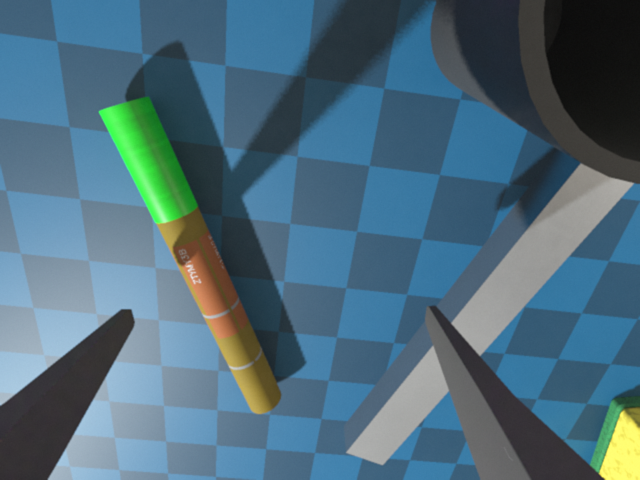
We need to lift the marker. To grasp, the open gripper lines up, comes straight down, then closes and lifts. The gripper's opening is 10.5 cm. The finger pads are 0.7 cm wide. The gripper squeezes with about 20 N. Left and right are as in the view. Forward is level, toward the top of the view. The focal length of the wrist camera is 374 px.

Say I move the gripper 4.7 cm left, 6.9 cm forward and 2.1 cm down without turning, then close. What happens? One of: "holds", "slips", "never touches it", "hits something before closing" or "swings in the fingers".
holds

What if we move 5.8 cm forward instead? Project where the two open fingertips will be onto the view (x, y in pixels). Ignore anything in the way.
(91, 152) and (449, 150)

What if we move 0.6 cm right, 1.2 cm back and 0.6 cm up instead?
(149, 353) and (441, 350)

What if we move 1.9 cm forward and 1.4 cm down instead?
(139, 251) and (421, 249)
